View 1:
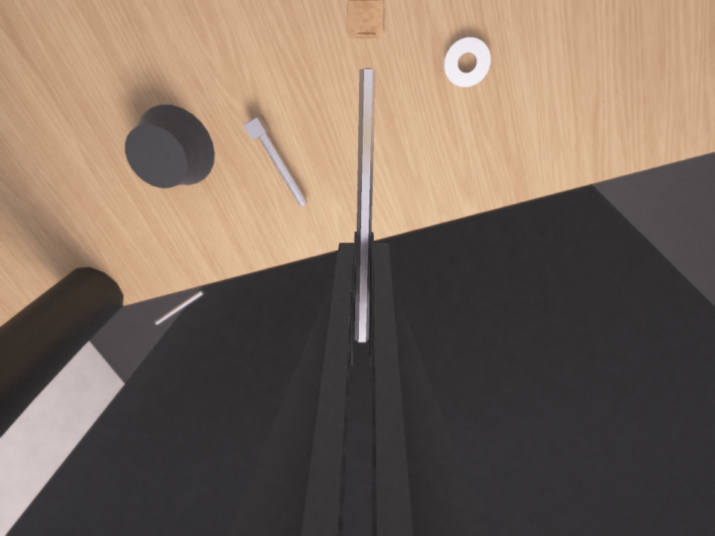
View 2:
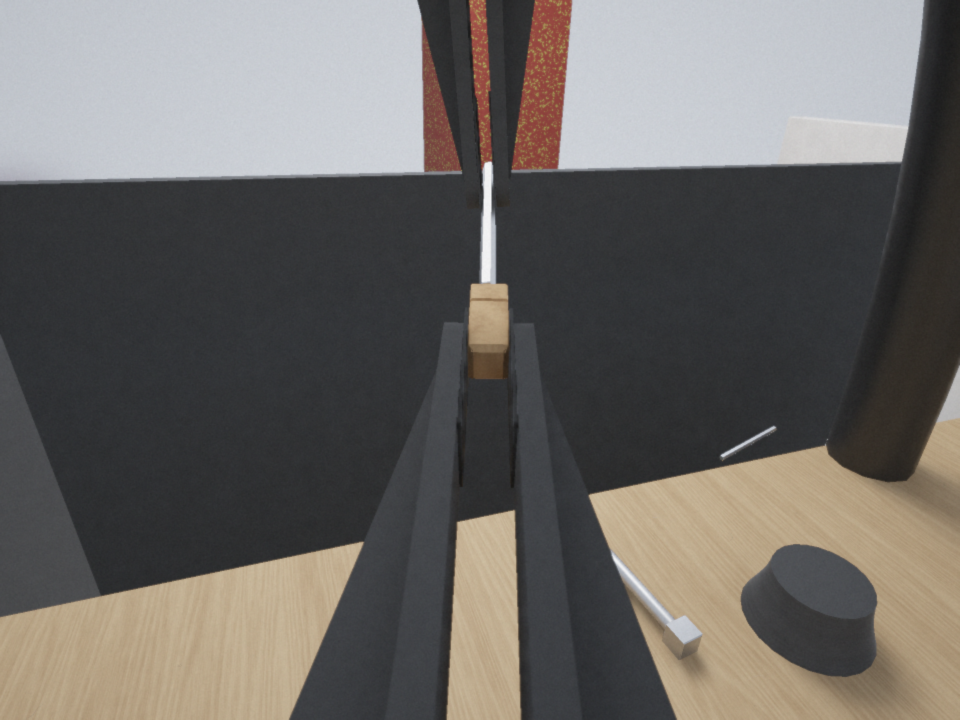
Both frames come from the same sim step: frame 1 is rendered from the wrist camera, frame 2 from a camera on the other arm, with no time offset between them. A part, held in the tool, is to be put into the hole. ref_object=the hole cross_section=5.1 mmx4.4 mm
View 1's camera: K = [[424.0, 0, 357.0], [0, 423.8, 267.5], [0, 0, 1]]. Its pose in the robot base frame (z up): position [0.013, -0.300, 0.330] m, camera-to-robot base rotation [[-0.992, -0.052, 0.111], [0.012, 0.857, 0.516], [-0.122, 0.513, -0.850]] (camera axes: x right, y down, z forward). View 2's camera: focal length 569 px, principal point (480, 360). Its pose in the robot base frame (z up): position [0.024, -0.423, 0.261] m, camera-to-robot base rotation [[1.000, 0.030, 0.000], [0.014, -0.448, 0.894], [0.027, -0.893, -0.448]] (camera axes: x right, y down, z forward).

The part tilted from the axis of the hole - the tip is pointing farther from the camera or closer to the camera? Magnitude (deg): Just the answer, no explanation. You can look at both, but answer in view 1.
farther, 1 deg
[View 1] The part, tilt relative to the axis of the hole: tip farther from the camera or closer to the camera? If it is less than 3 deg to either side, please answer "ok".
ok
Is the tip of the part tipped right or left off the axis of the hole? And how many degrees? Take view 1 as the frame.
0 deg
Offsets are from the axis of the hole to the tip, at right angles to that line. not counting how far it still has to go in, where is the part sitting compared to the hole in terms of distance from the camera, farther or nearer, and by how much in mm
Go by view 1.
farther, 1 mm
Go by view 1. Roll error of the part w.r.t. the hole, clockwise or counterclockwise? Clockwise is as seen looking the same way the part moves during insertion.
counterclockwise
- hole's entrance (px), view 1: (366, 34)
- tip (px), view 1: (367, 69)
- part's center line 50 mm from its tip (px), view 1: (363, 260)
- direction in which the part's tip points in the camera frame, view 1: [0.02, -0.96, -0.28]
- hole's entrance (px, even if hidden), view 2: (489, 300)
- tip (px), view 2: (487, 287)
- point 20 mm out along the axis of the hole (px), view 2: (489, 258)
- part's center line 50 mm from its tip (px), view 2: (488, 198)
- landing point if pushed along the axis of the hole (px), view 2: (486, 305)
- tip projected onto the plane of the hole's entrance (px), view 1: (368, 35)
